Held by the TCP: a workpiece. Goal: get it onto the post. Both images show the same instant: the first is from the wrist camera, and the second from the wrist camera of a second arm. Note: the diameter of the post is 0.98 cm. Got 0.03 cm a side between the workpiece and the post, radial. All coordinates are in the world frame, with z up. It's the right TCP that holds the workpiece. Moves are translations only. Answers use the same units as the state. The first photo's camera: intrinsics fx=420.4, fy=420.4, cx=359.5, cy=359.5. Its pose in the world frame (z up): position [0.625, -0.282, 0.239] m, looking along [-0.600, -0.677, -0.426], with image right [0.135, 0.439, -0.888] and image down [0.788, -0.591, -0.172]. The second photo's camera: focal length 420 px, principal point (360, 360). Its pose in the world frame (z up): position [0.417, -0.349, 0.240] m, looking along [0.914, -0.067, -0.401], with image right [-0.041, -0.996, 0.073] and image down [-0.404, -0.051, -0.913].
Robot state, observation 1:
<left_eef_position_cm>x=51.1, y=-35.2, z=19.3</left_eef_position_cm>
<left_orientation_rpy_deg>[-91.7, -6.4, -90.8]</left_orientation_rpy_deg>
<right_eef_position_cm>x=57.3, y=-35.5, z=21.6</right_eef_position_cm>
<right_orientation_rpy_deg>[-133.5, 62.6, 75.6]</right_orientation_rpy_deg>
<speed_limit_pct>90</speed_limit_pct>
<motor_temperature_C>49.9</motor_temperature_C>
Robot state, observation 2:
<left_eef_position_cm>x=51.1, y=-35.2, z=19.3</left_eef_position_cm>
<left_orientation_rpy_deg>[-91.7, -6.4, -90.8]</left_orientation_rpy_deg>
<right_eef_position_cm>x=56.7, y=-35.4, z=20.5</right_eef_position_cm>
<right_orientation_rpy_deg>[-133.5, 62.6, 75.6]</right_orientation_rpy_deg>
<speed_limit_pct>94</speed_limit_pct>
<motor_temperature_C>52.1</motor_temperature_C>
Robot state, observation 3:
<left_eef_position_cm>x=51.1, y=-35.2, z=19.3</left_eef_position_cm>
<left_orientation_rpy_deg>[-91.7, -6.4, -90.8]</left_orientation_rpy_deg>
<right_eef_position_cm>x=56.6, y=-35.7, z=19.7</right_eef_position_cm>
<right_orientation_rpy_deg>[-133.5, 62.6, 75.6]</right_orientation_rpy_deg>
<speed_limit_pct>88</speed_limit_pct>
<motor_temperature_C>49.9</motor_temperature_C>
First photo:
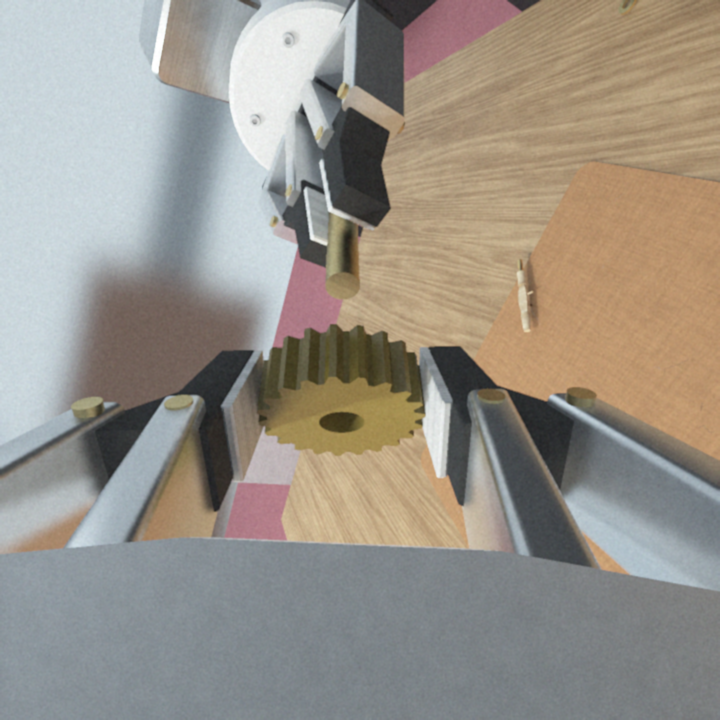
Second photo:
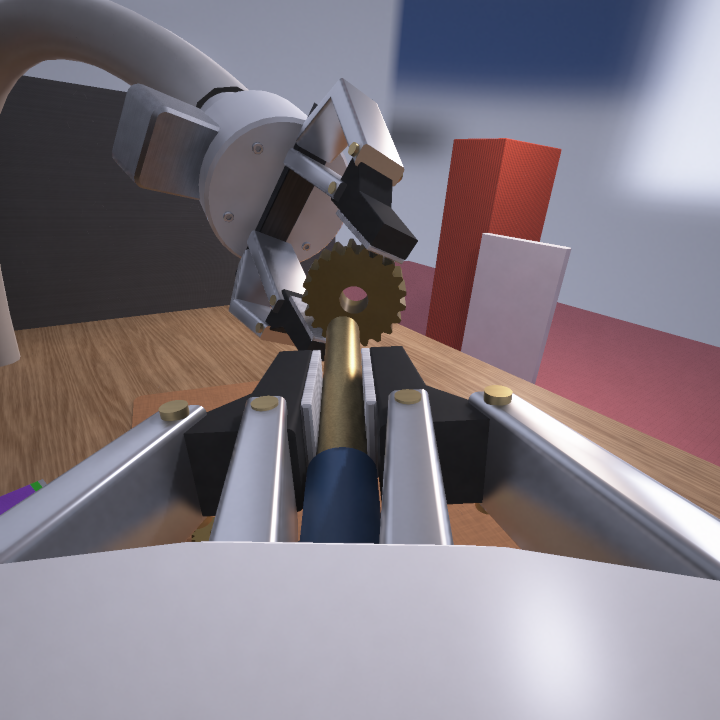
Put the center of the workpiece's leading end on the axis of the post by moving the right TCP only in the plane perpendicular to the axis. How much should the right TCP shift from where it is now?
x=0.0, y=0.4, z=0.2
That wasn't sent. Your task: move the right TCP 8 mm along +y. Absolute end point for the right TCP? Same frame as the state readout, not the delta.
x=56.6, y=-34.9, z=19.7
